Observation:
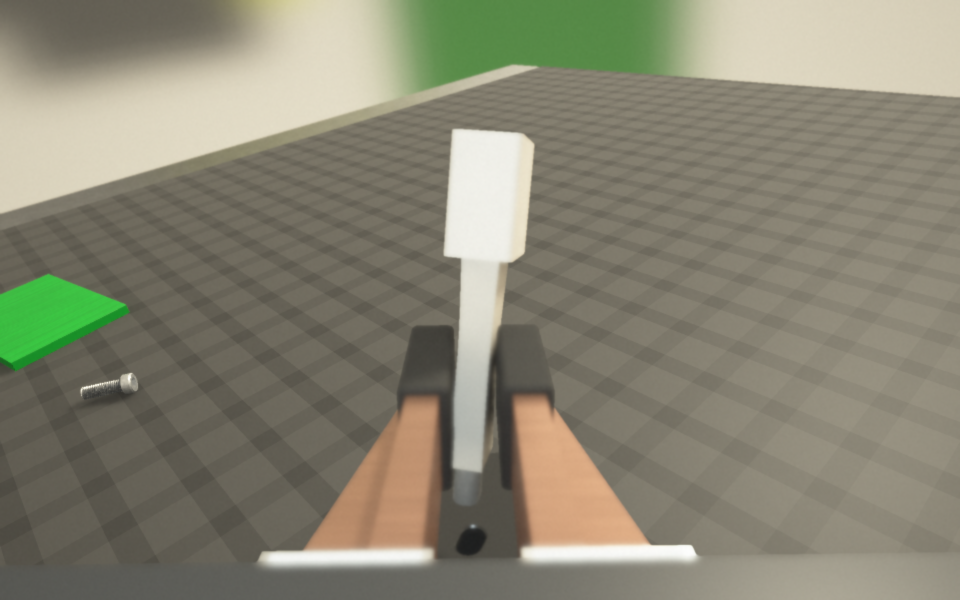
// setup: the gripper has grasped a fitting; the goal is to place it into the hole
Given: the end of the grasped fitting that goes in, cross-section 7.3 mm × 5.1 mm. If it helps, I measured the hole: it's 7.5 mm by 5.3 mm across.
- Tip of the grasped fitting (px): (466, 497)
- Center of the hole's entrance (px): (470, 539)
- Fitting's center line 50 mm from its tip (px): (487, 241)
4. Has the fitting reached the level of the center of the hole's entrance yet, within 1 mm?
No
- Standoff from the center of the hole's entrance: 11.2 mm
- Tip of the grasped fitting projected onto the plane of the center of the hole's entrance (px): (471, 540)
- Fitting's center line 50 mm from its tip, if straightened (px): (443, 257)
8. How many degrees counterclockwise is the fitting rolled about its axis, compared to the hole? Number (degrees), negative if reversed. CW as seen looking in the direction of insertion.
+10.2
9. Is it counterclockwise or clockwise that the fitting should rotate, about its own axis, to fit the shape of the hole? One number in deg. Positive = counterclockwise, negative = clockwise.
-10.2
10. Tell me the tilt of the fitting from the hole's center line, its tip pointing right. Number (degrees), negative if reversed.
-9.5
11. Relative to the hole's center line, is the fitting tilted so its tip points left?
Yes
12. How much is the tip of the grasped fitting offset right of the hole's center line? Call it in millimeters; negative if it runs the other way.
+0.1
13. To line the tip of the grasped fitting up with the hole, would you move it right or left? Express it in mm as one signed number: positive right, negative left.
-0.1
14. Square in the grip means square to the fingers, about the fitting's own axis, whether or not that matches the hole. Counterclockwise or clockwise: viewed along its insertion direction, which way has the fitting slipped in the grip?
It has slipped clockwise in the grip.
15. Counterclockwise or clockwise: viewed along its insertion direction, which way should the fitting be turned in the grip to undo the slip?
It should be turned counterclockwise in the grip.
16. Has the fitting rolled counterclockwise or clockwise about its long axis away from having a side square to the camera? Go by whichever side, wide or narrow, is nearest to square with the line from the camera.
Clockwise
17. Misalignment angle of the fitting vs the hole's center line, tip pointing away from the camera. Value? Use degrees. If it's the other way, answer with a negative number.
-14.0
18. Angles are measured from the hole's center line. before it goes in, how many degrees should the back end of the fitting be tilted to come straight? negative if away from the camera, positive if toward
+14.0°
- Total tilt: 16.9°
